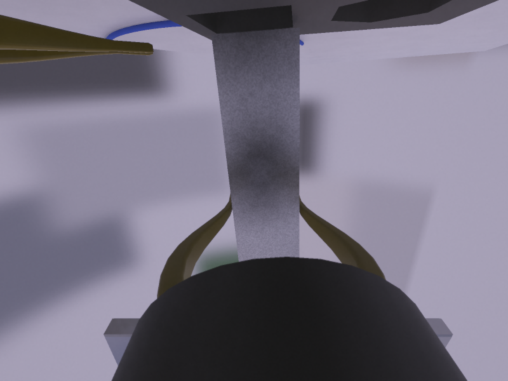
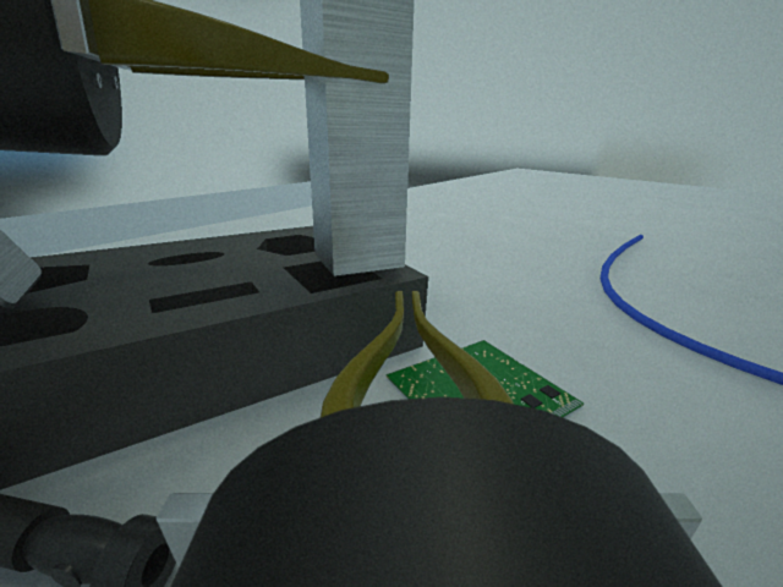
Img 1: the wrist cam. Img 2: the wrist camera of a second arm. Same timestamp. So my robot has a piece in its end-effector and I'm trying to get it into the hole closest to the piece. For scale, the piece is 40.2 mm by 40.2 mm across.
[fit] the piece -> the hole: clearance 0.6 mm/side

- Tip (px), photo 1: [254, 39]
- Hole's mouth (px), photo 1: [246, 22]
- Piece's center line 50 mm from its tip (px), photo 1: [260, 134]
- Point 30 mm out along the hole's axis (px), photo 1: [249, 92]
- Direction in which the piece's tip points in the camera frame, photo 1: [-0.07, -0.92, -0.40]
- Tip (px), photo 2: [358, 260]
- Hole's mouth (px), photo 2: [331, 272]
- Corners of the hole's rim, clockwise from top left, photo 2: [282, 267], [347, 256], [383, 278], [311, 293]
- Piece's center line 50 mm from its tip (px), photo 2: [356, 168]
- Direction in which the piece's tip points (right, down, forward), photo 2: [-0.02, 0.92, 0.39]
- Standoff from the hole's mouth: 4 mm
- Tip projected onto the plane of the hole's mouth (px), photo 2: [358, 267]
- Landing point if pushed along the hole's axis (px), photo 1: [254, 29]
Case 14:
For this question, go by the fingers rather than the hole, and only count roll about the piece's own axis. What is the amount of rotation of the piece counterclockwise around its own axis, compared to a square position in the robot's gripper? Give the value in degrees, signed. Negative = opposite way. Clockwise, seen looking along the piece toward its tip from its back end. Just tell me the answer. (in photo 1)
0
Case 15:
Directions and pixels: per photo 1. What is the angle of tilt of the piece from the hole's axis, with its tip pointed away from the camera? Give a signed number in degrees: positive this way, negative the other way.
0
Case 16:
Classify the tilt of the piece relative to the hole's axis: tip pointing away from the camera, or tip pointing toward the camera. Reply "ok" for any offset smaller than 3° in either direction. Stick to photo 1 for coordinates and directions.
ok
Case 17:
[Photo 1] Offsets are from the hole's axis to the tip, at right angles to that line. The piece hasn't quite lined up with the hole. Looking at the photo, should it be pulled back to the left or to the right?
It should be pulled back to the left.
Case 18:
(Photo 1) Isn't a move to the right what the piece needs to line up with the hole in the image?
No
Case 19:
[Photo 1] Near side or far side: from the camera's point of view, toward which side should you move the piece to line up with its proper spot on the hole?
Near side
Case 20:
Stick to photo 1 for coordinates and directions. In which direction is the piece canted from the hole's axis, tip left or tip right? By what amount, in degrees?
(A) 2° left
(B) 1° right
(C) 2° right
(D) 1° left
A
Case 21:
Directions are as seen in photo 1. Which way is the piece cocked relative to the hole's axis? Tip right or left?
Left
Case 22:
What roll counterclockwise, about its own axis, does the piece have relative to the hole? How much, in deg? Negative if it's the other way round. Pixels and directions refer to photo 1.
-9
